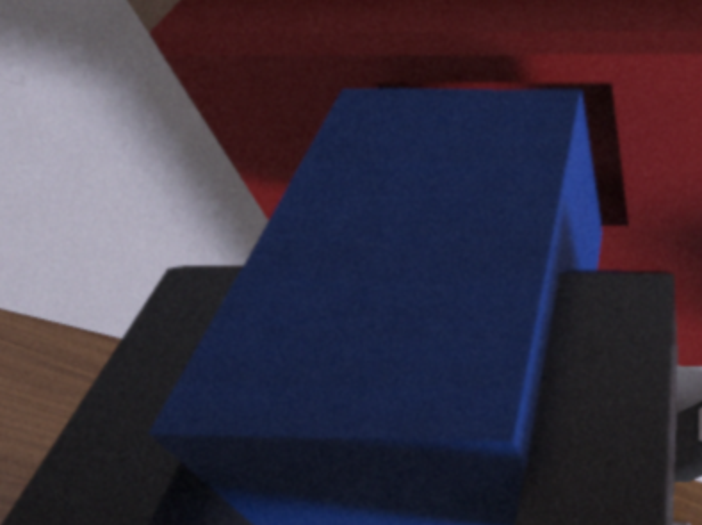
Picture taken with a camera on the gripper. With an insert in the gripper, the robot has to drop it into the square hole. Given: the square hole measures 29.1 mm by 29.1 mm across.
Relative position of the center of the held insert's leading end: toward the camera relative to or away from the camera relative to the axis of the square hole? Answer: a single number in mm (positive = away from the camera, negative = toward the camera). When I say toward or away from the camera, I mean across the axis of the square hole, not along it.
-2.2
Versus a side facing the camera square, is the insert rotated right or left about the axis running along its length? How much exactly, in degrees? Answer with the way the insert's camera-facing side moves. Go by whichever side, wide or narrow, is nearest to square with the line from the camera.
Left, 21 degrees
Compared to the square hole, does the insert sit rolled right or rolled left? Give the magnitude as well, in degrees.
0 degrees
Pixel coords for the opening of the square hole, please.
x=513, y=160
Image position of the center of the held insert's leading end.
x=484, y=167
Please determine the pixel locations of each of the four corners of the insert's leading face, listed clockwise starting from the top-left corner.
x=342, y=88, x=580, y=89, x=601, y=232, x=404, y=230
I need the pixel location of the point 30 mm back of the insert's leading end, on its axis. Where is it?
x=407, y=417
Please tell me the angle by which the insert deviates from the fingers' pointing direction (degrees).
0 degrees
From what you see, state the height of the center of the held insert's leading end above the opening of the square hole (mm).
3.7 mm
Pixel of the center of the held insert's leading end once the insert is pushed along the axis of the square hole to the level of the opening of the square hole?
x=490, y=144
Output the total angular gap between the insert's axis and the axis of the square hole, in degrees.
0 degrees
